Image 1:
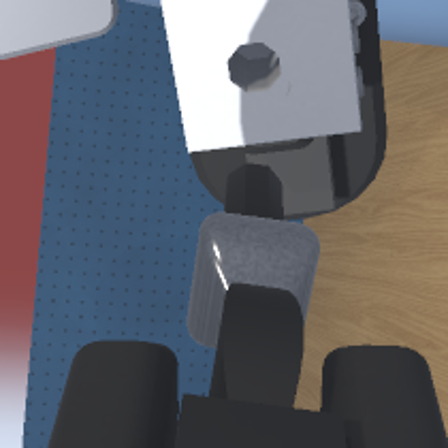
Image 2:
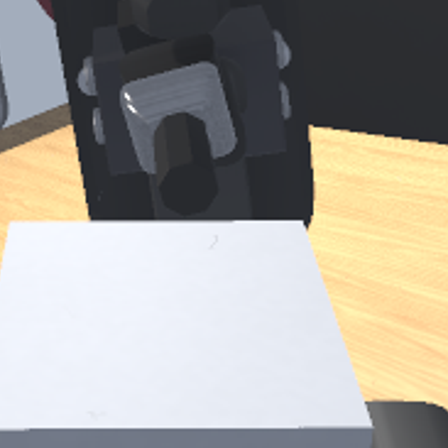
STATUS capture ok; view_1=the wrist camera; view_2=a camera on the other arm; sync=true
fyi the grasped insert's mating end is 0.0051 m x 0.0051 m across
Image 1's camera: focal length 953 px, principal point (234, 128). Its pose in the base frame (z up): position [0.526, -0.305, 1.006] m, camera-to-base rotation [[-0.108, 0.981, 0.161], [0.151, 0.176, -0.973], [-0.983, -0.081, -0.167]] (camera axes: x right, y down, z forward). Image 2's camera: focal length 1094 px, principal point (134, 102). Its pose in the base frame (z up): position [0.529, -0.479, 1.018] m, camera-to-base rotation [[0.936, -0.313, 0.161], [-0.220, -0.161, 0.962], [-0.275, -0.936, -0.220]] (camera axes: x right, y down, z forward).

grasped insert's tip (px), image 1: (253, 187)
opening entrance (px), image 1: (254, 67)
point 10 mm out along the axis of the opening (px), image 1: (253, 100)
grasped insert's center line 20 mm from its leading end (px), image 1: (251, 309)
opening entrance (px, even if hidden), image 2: (153, 340)
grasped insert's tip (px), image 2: (188, 189)
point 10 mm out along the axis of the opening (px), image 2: (148, 265)
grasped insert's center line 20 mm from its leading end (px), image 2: (176, 104)
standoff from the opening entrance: 22 mm
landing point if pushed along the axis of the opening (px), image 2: (208, 333)
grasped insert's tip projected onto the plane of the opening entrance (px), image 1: (254, 98)

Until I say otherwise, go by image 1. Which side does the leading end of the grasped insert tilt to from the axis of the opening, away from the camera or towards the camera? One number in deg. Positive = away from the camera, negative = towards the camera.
0.0

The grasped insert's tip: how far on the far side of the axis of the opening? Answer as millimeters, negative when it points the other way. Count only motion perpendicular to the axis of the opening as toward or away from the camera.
4

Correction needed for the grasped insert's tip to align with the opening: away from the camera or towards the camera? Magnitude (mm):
4 mm towards
